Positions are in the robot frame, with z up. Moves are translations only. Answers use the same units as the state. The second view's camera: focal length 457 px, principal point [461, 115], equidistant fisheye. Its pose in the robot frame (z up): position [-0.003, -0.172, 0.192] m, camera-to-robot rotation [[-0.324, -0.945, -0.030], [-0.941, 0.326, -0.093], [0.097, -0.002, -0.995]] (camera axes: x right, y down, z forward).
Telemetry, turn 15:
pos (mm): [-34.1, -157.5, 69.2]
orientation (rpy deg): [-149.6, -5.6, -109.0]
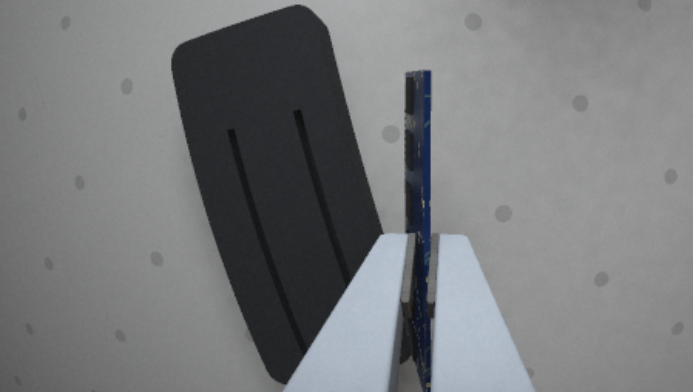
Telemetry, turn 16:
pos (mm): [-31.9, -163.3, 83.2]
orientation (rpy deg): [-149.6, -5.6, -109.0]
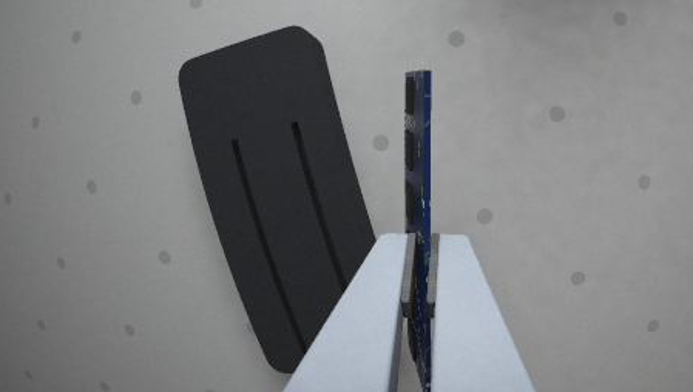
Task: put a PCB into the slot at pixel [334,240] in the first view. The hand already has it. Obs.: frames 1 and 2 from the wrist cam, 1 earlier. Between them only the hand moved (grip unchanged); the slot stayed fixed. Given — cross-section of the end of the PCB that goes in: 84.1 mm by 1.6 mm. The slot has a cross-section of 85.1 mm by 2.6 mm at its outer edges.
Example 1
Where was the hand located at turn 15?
[-34.1, -157.5, 69.2]
